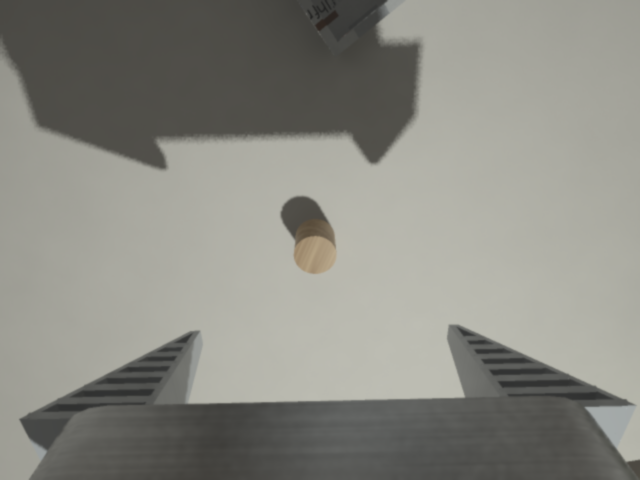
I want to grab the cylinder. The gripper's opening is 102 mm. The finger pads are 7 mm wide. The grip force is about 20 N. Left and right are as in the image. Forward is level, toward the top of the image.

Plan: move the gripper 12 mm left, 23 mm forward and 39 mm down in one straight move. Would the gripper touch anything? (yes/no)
no

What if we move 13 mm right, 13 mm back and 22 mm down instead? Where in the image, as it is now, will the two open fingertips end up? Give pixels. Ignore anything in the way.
[243, 327] and [456, 322]

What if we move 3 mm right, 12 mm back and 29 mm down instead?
[226, 318] and [433, 313]
